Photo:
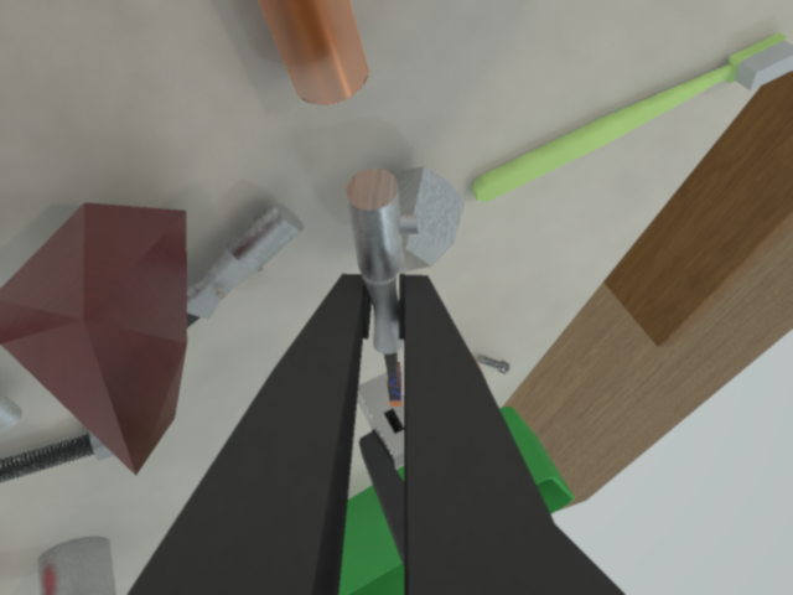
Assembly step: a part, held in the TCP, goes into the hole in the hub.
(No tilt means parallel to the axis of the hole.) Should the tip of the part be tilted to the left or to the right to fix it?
The tip should be tilted to the left.

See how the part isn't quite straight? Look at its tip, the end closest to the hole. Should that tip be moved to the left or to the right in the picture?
Left
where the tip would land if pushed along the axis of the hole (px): x=395, y=421
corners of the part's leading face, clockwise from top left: x=391, y=384, x=402, y=384, x=401, y=406, x=390, y=406
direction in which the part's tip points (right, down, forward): [0.06, 0.64, 0.76]
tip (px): x=396, y=395
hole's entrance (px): x=394, y=421

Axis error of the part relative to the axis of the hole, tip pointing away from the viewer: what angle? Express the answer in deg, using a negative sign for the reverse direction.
-8
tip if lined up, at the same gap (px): x=394, y=395
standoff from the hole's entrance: 24.0 mm

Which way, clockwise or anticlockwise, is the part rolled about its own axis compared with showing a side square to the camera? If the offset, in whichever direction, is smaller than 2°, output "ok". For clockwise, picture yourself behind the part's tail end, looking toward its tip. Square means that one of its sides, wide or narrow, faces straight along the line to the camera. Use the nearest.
clockwise

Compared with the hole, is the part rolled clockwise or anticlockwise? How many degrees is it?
clockwise, 29°

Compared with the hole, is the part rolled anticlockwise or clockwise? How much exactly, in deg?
clockwise, 29°
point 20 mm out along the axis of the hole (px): x=394, y=399
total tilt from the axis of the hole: 9°
